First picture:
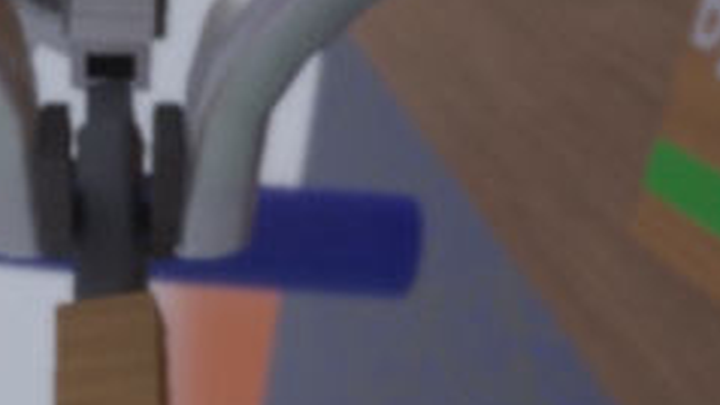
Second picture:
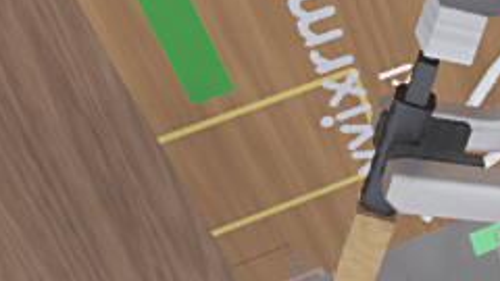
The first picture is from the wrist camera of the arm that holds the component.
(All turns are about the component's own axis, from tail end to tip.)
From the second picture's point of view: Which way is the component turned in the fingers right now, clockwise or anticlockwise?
clockwise
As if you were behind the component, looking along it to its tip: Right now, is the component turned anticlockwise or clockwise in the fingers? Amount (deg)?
anticlockwise, 13 degrees
